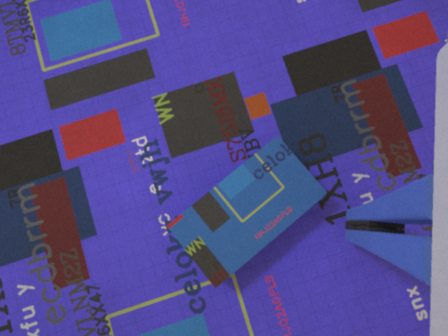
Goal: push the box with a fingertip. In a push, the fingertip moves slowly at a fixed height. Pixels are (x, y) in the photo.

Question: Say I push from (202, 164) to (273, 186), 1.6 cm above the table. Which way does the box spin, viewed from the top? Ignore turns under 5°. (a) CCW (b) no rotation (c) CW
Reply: c
